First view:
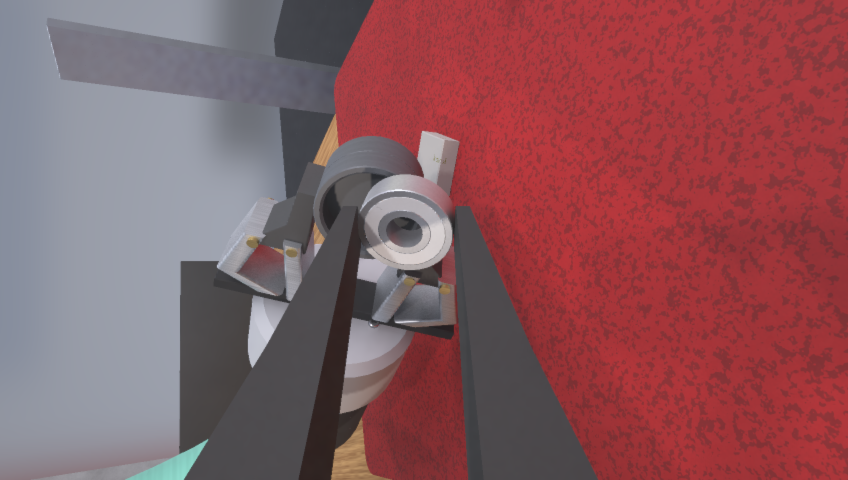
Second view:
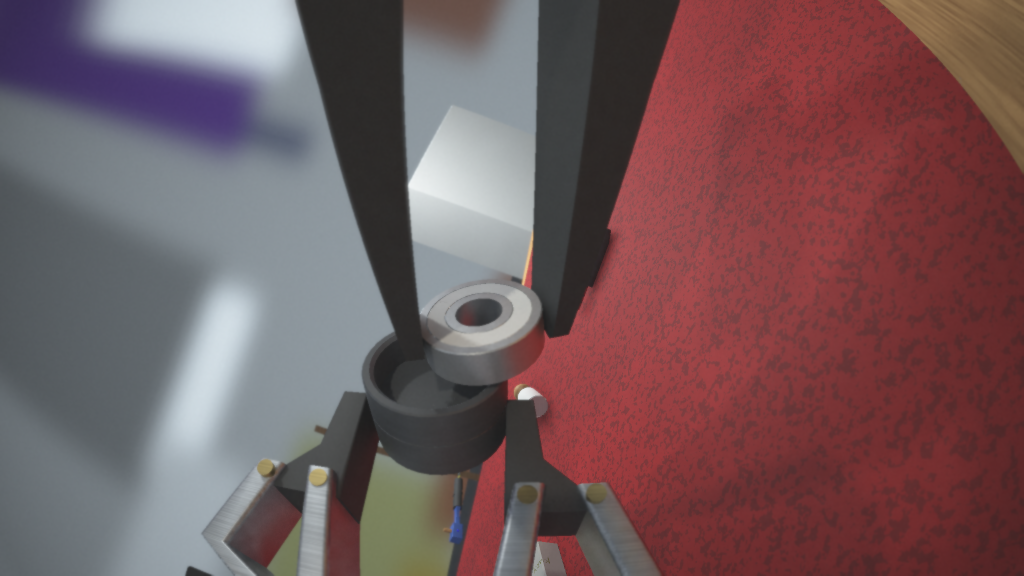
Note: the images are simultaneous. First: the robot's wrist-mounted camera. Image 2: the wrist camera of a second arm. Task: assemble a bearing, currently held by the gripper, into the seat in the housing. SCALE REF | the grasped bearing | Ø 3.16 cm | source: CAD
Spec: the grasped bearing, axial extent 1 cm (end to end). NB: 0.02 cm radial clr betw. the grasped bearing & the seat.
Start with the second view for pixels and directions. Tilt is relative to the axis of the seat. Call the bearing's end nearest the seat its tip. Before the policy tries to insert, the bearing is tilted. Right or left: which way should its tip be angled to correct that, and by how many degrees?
Left, 8 degrees
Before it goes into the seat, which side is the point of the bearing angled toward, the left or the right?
It's angled toward the right.
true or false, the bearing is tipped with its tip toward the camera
false
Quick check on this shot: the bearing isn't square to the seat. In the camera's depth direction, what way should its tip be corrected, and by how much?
Toward the camera, 2°
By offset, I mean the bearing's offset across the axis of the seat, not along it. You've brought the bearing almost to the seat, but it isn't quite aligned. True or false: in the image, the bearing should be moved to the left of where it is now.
True
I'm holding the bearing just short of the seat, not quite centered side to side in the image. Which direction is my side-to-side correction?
Leftward.
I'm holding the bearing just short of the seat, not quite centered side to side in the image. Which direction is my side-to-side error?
Rightward.
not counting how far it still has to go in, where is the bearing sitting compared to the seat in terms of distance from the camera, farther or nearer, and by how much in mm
farther, 3.7 mm
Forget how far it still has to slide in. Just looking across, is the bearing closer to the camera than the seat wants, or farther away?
farther away
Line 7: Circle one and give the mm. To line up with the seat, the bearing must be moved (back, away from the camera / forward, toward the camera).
Forward, toward the camera, 3.7 mm
